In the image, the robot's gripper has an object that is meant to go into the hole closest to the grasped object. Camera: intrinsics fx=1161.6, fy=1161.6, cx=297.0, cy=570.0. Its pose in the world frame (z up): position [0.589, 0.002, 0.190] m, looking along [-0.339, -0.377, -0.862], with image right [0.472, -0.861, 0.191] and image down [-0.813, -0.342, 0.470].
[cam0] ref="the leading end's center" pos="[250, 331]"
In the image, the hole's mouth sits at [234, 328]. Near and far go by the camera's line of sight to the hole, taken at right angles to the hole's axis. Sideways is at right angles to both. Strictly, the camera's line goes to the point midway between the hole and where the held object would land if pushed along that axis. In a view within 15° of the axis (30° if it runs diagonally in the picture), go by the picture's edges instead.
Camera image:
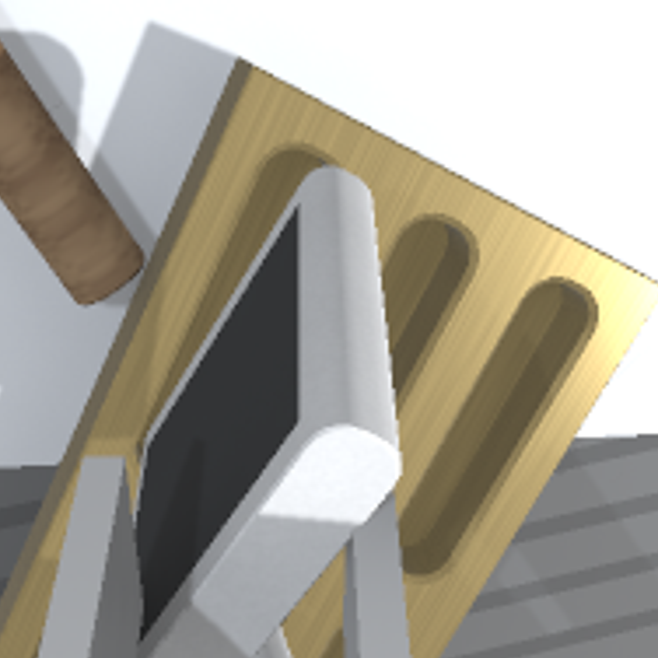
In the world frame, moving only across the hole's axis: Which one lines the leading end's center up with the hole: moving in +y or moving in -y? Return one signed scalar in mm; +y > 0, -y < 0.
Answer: -2.0
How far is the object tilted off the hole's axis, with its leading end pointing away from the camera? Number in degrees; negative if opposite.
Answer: -8
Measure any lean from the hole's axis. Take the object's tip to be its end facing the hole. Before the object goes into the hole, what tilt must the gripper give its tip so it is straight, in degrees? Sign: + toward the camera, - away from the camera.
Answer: -8°
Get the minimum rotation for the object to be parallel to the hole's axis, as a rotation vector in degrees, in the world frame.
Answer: [3, 17, 0]
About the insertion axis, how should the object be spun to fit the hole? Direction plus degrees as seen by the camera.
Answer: CCW 2°
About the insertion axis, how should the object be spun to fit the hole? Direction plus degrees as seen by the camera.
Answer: CCW 2°
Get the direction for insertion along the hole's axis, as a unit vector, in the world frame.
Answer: [0.00, 0.00, -1.00]
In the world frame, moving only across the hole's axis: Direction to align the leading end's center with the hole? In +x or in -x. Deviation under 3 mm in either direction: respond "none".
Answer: -x
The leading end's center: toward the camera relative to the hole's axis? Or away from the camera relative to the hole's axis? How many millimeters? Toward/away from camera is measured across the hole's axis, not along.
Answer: 3.9 mm toward
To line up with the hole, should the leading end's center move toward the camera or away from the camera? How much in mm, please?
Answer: 3.9 mm away
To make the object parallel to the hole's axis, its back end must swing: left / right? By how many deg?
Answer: 16° right
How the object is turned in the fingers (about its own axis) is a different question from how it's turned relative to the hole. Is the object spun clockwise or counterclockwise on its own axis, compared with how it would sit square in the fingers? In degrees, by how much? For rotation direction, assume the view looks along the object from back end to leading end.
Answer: 31° clockwise
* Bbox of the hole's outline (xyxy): [125, 137, 352, 496]
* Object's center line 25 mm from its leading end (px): [244, 434]
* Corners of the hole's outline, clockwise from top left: [278, 137], [352, 175], [195, 496], [125, 469]
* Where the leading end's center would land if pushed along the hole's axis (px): [234, 301]
